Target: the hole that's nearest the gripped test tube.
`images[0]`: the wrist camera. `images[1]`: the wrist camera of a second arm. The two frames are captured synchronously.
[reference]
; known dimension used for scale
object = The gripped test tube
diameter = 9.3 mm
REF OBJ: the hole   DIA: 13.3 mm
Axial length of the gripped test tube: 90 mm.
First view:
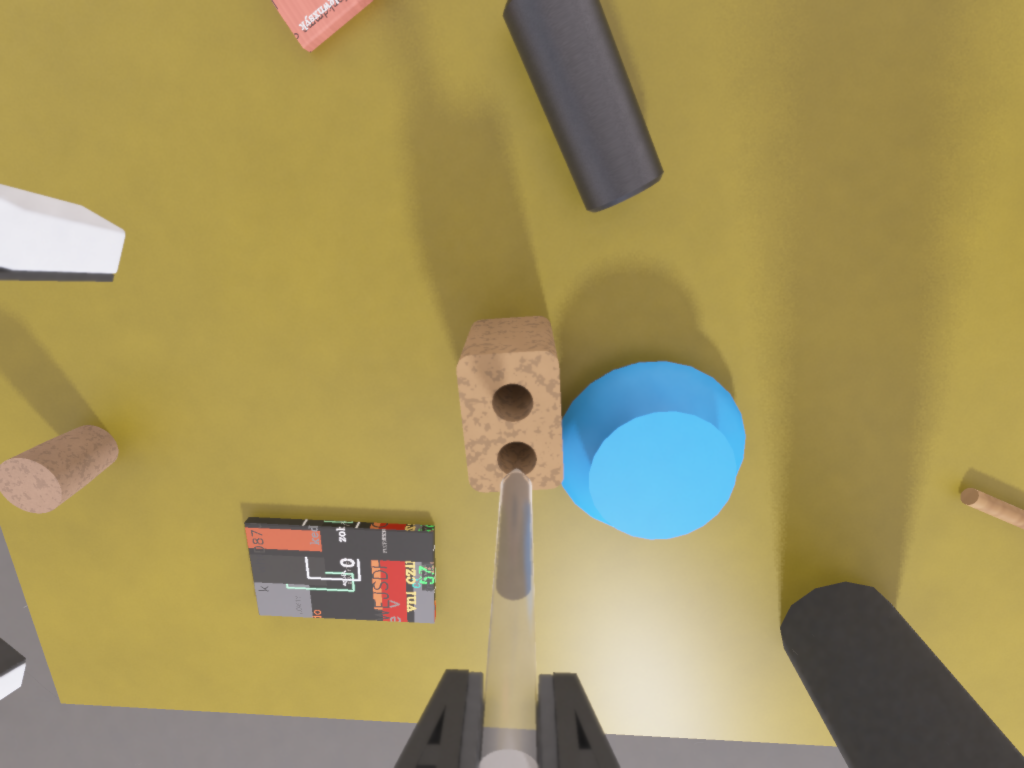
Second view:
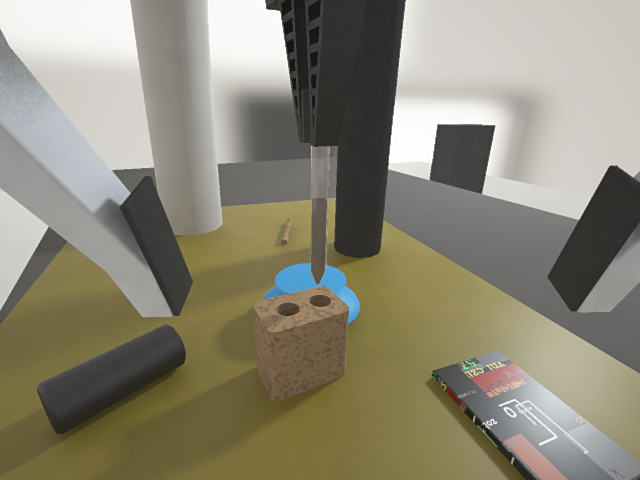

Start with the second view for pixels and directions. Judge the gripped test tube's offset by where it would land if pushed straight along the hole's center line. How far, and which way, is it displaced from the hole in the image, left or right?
1.6 mm left
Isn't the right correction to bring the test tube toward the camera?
No
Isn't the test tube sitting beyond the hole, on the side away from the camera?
No
